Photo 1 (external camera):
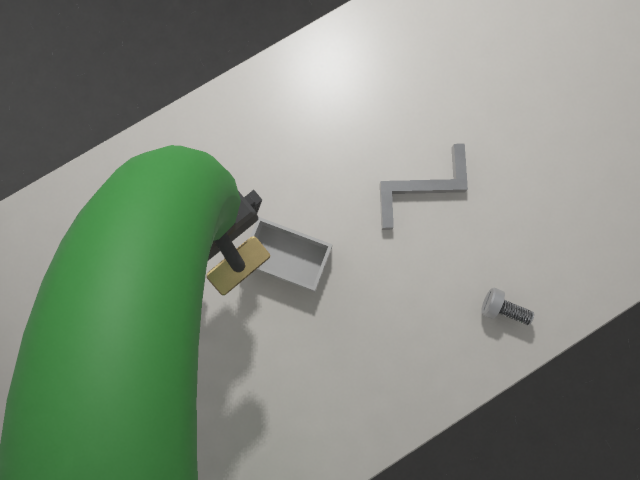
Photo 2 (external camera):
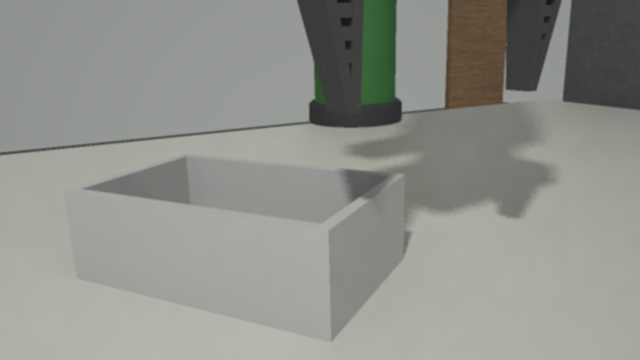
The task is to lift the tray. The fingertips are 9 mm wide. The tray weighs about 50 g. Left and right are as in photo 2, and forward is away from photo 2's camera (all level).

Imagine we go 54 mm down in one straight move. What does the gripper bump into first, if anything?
The tray
